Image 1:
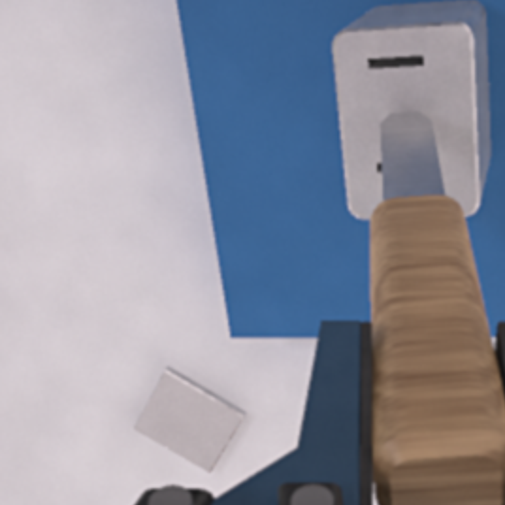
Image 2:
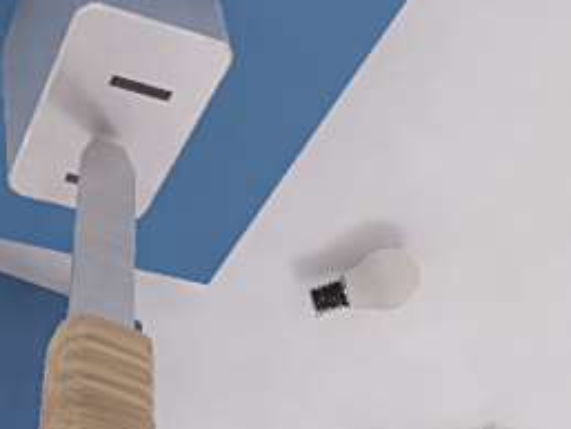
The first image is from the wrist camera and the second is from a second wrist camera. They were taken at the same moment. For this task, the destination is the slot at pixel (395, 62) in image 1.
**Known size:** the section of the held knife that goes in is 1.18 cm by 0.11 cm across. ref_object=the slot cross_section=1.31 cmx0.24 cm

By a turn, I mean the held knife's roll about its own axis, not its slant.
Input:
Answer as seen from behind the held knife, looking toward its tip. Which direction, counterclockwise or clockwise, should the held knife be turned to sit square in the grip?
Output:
clockwise
